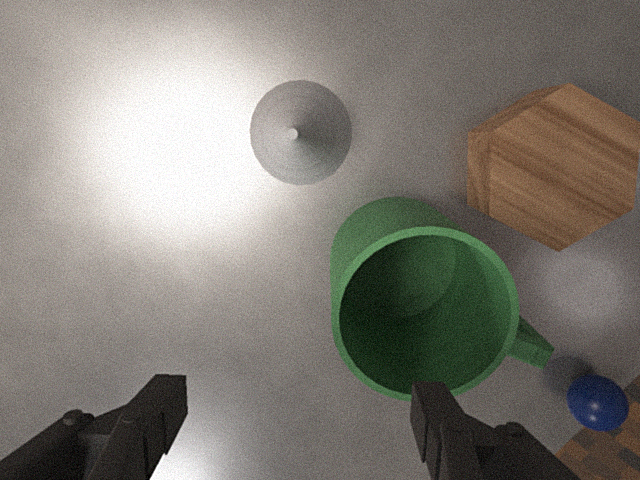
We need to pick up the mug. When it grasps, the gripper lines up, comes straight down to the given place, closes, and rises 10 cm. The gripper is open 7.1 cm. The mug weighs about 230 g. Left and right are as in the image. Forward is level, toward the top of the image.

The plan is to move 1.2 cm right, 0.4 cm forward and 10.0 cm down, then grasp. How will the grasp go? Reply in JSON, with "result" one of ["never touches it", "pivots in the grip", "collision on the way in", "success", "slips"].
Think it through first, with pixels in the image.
Open fingertips: (265, 283) and (400, 286)
Their height above the table: 5.0 cm
Way in: clear.
The fingers overlap it by 4.3 cm from their tips.
Width at the pads: 0.4 cm
Once gripped, the pads press on it about 5° from head-on.
Weight: about 230 g
Center of mass: (414, 284), 4.5 cm horizontally from the middle of where it's gripped
The pads can hold that.
Answer: {"result": "success"}

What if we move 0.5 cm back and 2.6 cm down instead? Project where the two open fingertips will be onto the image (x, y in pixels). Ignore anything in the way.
(208, 368) and (398, 373)

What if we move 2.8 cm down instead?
(209, 353) and (397, 358)

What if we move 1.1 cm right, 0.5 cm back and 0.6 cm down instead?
(225, 398) and (439, 404)
